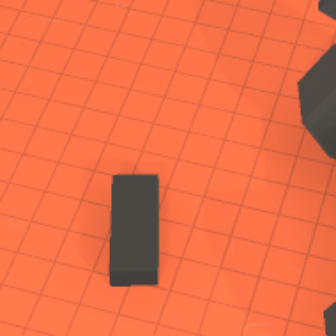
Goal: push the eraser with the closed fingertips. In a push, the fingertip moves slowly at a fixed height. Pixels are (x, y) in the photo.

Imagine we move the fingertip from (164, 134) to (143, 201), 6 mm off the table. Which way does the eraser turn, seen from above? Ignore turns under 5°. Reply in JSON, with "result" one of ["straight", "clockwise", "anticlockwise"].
{"result": "straight"}
